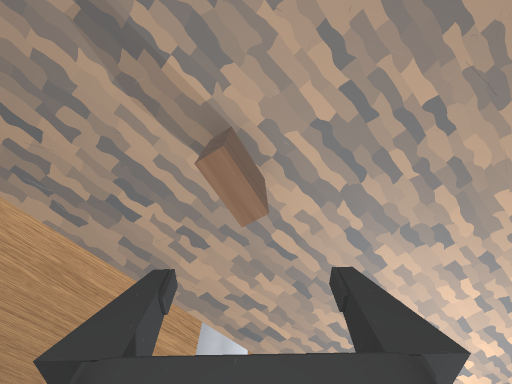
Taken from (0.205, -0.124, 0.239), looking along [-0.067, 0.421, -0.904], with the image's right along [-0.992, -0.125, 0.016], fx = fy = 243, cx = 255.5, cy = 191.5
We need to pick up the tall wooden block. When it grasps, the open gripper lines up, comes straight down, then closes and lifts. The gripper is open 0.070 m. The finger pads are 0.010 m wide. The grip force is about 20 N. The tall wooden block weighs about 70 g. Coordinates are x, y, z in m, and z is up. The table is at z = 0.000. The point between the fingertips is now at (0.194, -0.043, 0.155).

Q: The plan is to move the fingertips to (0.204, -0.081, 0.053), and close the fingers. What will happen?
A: It slips out as the fingers close.

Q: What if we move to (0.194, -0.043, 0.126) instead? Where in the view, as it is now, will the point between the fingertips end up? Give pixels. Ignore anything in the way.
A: (254, 238)

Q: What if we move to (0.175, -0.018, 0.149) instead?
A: (284, 306)
